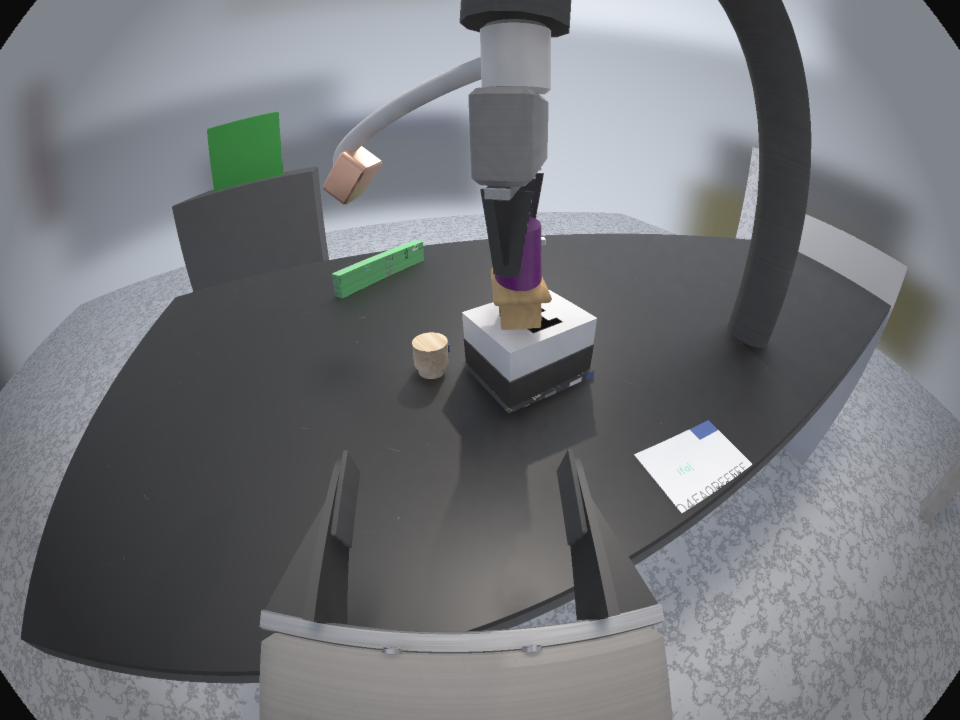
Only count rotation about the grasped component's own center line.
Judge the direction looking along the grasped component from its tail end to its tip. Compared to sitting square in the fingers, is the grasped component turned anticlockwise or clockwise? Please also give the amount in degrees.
anticlockwise, 15 degrees
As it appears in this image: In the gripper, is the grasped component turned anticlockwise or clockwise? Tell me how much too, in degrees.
anticlockwise, 15 degrees
